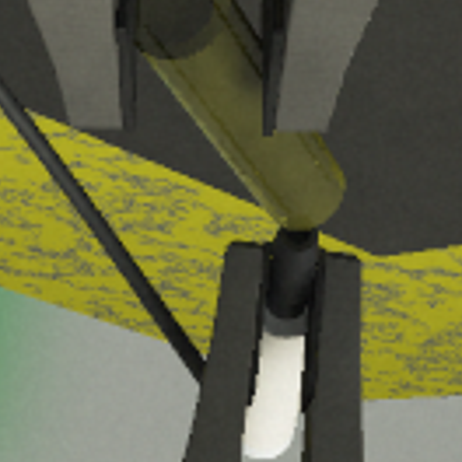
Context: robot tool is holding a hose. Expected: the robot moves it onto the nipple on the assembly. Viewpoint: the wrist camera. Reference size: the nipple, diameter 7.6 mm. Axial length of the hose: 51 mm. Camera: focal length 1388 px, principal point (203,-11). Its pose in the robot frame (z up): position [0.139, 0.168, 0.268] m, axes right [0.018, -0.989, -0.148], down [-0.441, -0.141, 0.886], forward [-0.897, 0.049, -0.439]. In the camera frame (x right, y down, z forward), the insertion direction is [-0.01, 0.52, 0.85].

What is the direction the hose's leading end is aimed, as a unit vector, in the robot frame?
[-0.94, -0.35, 0.04]
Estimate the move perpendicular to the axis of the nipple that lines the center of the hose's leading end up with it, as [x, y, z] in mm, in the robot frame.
[-0.1, -0.5, -1.4]
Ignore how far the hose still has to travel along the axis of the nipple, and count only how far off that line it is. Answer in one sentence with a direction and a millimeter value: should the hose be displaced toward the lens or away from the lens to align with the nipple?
It should be displaced 1.5 mm away from the lens.
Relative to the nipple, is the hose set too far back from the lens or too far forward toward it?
Too far forward toward the lens, 1.5 mm.
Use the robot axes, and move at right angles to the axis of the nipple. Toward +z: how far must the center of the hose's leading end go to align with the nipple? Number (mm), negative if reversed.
-1.4
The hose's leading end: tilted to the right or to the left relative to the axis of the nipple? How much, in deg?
Right, 19°
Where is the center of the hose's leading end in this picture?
(303,189)
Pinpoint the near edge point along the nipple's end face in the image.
(295,250)
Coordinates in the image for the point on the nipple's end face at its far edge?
(301,214)
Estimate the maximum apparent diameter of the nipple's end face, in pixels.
39 px
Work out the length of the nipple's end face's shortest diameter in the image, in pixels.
36 px
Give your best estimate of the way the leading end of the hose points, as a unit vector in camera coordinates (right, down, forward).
[0.32, 0.50, 0.80]
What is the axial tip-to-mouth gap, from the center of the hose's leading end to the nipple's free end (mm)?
19.4 mm
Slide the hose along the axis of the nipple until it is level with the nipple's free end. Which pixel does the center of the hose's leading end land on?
(293,241)
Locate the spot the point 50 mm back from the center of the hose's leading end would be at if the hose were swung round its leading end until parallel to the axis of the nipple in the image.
(336,6)
